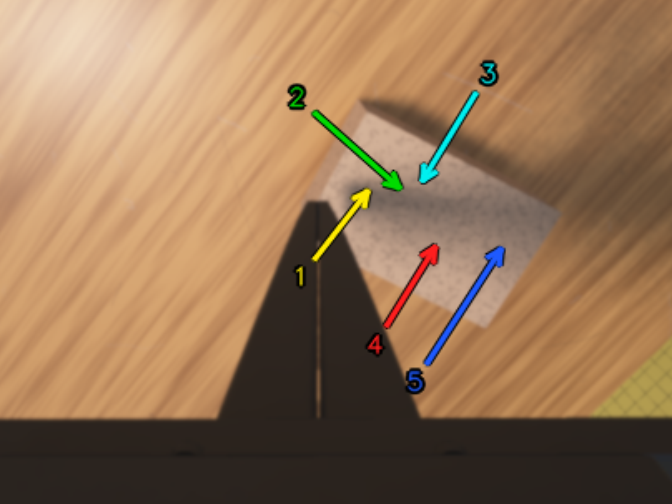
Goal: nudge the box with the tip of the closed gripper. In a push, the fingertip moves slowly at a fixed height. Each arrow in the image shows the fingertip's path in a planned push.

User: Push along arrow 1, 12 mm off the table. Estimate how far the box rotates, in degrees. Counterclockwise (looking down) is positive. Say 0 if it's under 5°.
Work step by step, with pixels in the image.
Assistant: The push goes from (315, 258) to (367, 191).
In the image, it goes mostly up.
The center of mass is at (418, 207). Projected to the push's height, it's at (414, 200).
The push's line passes left of the center of mass.
Pushing up, left of the center of mass, turns it clockwise.
Answer: -23
